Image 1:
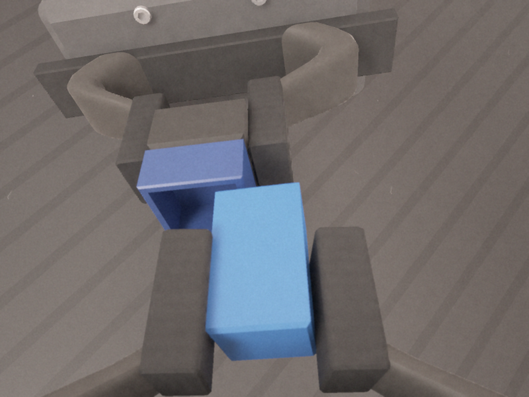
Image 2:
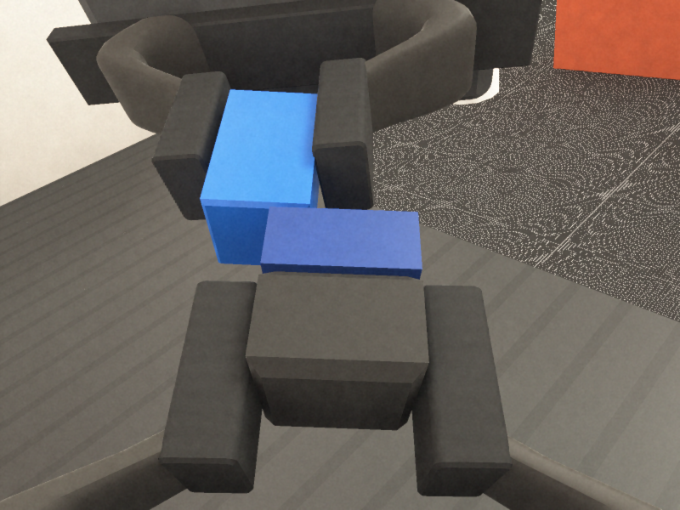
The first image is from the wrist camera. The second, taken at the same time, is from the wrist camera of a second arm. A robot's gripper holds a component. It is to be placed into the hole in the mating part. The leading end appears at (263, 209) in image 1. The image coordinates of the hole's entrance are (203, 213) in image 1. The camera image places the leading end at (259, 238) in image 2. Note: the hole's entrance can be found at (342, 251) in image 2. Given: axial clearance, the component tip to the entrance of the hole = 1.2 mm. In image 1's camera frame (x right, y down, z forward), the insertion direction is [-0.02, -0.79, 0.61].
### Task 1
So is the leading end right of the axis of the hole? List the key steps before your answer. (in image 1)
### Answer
Leading end at (263, 209), hole at (203, 213)
Gap along the axis ≈ 1.2 mm
Pushed straight in, it lands at (263, 204)
Its miss has a component of 59.8 px right
Scale that way ≈ 4.44 px/mm
Offset = 59.8 / 4.44 = 13.5 mm
Final answer: Yes
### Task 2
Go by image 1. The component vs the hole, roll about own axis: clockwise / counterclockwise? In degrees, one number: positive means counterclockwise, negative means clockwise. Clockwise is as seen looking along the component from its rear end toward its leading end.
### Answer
1
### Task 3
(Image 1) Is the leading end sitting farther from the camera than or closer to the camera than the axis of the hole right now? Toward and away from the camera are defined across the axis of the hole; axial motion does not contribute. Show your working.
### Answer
Image 1: leading end at (263, 209), hole at (203, 213)
Image 2: leading end at (259, 238), hole at (342, 251)
Let g be the gap along the axis, d the offset away from image 1's camera, and s the offset to the right in image 1
s ≈ 13.5 mm
In image 1 it looks -2.3 mm out along the axis: 0.82 g + 0.57 d - 0.05 s = -2.3
In image 2 it looks 1.5 mm out along the axis: 0.8 g - 0.58 d - 0.15 s = 1.5
Solving: g = 1.1 mm, d = -4.5 mm
Final answer: Closer
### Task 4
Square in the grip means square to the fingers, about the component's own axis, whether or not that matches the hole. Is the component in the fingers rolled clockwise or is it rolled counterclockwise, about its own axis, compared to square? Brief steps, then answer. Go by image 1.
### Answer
Across its leading end, its midline runs from (228, 212) to (299, 205)
Square in the fingers, that would run from (228, 209) to (299, 208)
So it's rolled about 9° counterclockwise
Final answer: Counterclockwise
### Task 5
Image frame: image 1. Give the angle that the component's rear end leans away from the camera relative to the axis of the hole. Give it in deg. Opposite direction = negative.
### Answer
0
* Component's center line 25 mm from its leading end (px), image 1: (264, 320)
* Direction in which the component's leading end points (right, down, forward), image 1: [-0.02, -0.79, 0.61]
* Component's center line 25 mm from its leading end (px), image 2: (276, 140)
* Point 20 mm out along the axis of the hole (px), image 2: (346, 169)
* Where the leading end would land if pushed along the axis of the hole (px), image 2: (259, 244)
